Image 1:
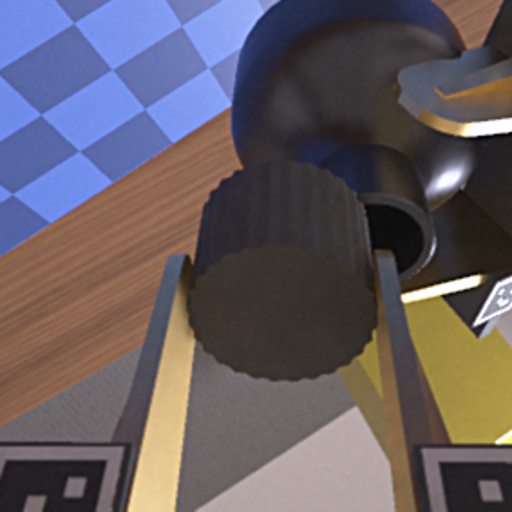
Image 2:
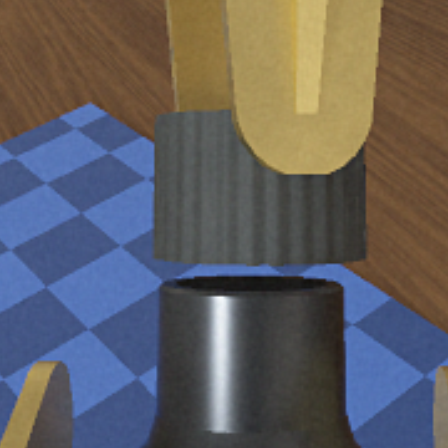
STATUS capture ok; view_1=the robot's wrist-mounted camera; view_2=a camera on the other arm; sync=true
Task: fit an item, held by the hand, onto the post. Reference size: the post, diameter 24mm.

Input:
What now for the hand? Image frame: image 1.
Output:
Shift the item 0.0170 m right and 0.0068 m away from the camera. Then slide it straight on.
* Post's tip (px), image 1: (373, 243)
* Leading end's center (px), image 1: (283, 226)
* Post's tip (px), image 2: (251, 283)
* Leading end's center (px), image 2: (259, 257)
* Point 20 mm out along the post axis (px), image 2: (251, 127)
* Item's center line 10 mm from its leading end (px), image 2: (259, 188)
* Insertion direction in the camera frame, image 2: [0.00, 0.98, -0.19]
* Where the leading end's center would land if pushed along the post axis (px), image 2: (259, 270)
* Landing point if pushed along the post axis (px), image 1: (283, 219)
